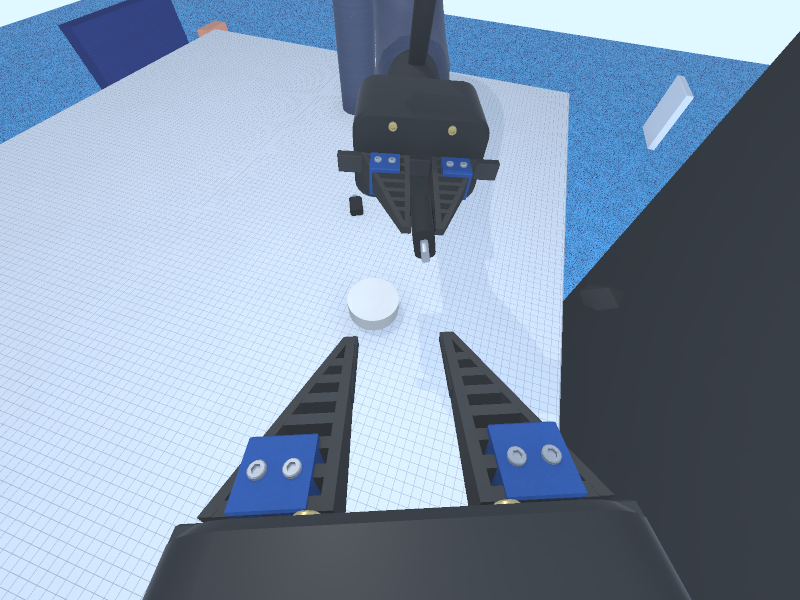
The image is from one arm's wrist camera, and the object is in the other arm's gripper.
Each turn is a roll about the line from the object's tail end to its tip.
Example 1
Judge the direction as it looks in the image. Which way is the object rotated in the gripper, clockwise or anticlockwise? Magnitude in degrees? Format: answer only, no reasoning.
anticlockwise, 12°

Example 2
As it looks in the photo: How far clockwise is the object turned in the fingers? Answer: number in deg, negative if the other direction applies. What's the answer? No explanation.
-12

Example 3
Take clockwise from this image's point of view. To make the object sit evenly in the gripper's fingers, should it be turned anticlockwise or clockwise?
clockwise

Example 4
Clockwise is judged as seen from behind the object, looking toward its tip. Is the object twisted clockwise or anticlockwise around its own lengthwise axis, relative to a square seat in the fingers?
clockwise

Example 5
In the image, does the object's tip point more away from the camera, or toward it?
toward
